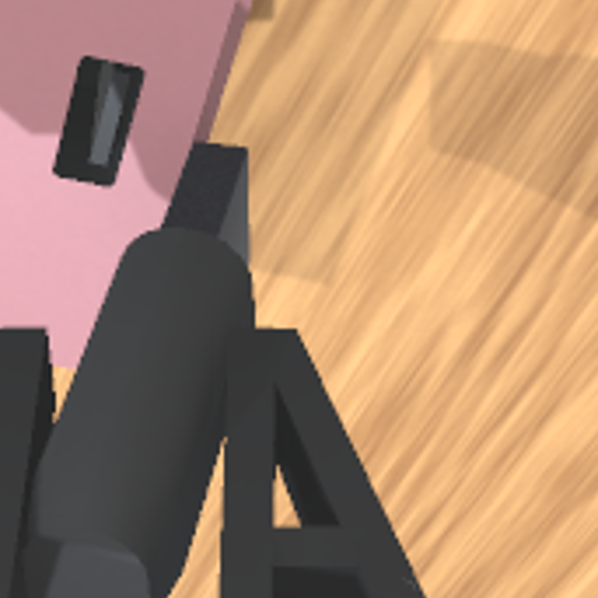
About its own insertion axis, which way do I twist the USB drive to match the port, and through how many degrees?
Clockwise, through 15 degrees.
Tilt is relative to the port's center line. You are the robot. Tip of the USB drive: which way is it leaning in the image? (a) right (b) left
a
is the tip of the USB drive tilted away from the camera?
yes
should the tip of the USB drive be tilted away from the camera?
no
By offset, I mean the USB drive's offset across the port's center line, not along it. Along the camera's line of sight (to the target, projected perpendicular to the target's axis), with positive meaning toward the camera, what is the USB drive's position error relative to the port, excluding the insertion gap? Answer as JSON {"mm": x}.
{"mm": -6.4}
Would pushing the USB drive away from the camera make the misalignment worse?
Yes
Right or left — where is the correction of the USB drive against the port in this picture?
Left
